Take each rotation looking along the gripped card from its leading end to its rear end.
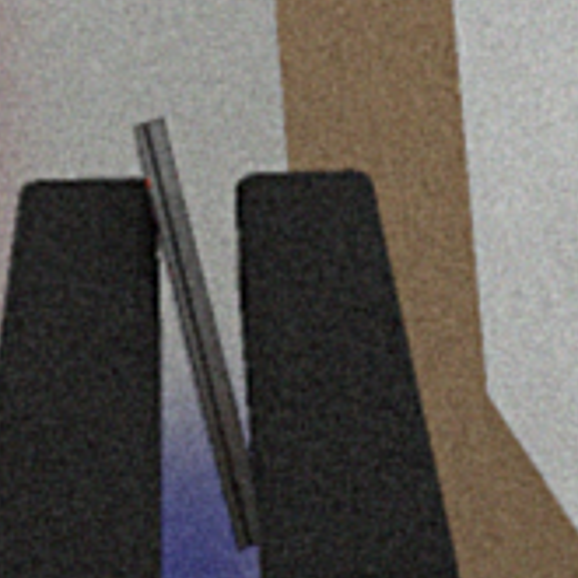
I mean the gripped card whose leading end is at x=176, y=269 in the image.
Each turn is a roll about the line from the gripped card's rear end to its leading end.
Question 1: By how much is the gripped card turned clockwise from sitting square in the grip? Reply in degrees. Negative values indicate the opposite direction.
14
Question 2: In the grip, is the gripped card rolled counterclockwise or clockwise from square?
Clockwise
